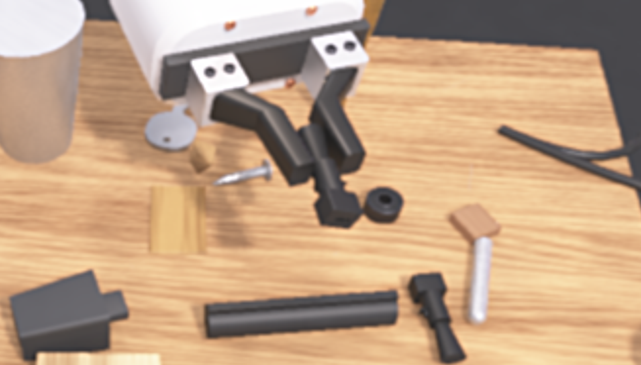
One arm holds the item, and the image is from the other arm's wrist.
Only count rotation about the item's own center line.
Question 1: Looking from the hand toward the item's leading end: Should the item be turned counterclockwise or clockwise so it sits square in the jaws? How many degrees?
19.0° clockwise
